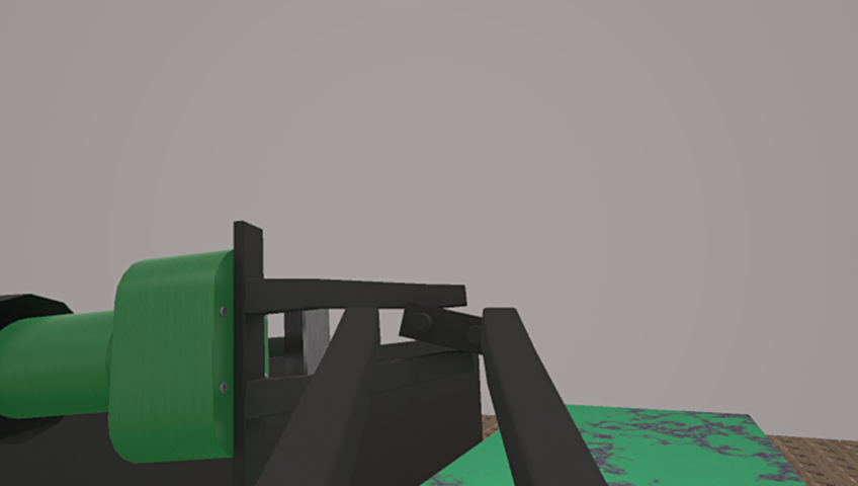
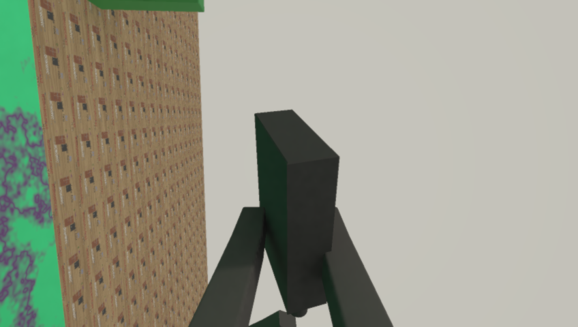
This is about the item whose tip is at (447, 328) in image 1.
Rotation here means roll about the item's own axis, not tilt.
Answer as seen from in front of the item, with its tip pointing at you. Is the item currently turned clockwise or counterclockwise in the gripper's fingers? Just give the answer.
Clockwise
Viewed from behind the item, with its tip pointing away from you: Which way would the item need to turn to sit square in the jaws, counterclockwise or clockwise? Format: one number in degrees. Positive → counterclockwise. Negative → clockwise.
-17
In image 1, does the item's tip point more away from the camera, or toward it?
Toward
